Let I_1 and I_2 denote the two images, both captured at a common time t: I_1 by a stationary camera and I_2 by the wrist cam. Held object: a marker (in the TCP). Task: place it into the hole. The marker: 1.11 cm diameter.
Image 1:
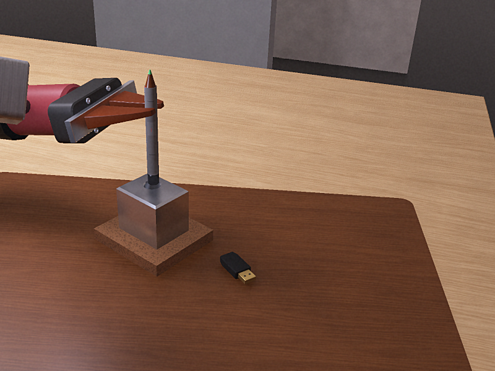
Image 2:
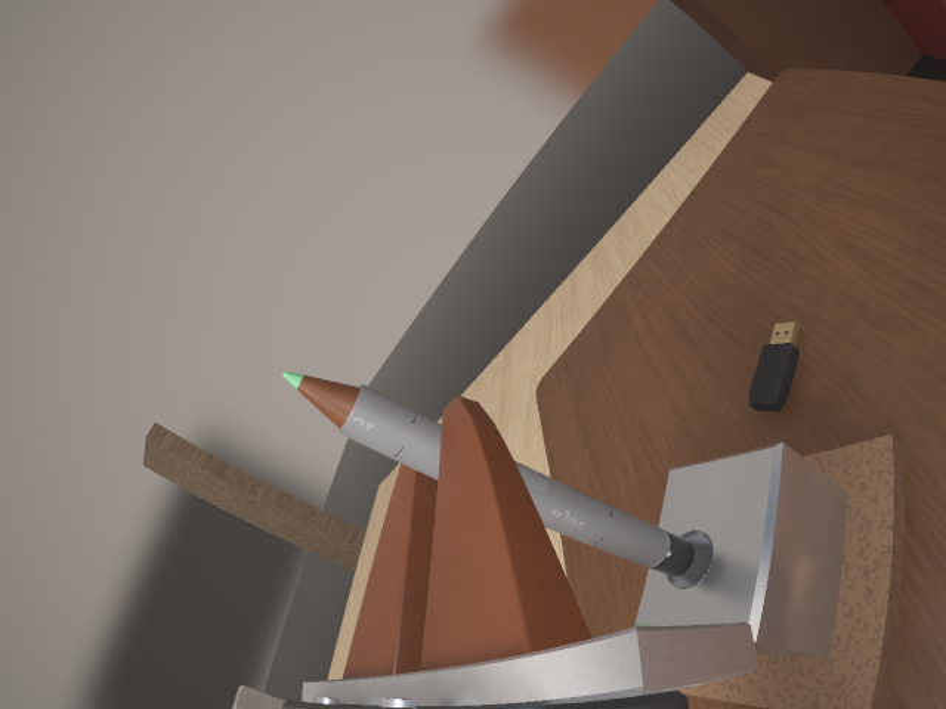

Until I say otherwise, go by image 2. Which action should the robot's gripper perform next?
Shift the marker 1.8 mm nearer to the camera. Then slide it straight in.
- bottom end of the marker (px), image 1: [153, 182]
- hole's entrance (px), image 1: [152, 184]
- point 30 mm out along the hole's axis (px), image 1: [151, 157]
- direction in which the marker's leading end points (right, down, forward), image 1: [-0.05, 0.87, 0.50]
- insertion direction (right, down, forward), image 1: [-0.05, 0.86, 0.51]
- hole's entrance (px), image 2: [688, 559]
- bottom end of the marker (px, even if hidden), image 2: [681, 558]
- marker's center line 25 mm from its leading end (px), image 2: [619, 533]
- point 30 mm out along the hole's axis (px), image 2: [614, 527]
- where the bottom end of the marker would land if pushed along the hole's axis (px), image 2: [683, 559]
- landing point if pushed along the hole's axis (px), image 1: [153, 183]
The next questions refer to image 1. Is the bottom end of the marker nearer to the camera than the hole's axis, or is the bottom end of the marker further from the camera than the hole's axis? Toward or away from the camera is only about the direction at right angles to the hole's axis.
further
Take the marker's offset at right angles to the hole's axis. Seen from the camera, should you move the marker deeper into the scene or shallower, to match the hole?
Shallower
